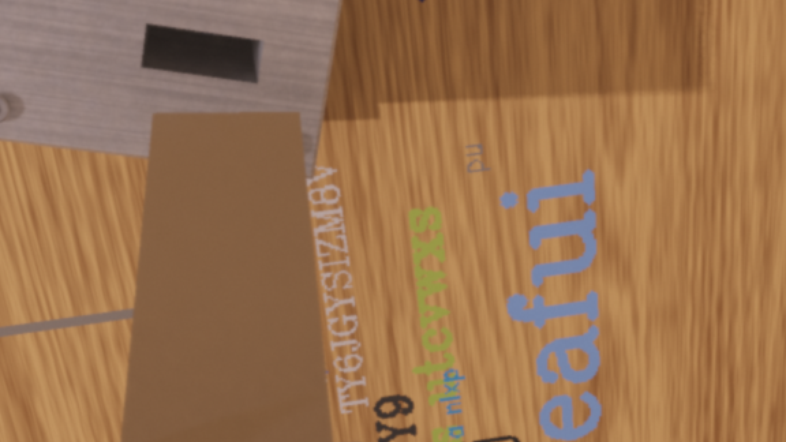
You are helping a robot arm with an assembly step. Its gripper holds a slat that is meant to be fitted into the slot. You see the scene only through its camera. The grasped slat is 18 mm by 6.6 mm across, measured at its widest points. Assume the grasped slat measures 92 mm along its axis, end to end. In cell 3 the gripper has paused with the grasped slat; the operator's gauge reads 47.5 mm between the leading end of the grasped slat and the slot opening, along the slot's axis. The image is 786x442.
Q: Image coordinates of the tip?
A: (227, 134)
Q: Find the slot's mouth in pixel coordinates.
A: (202, 53)
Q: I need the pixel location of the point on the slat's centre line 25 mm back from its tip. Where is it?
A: (227, 246)
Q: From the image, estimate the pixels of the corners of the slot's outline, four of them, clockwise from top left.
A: (146, 23), (264, 40), (257, 83), (140, 67)
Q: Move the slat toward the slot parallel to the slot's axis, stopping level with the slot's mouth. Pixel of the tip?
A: (223, 58)
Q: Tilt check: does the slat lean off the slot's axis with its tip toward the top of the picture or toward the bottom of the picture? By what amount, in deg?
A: Up, 14.5°
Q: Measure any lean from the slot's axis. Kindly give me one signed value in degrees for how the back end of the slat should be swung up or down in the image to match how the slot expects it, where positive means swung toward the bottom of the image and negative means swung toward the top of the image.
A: -14.5°
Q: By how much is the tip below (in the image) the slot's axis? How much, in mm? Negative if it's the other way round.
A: 0.8
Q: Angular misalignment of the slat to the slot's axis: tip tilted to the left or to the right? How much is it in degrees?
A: Right, 1.4°
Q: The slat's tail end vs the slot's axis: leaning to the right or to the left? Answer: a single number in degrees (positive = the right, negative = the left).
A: -1.4
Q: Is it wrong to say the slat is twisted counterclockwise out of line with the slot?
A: No
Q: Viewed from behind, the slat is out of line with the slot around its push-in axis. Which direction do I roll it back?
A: Clockwise
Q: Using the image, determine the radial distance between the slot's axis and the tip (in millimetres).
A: 3.3 mm
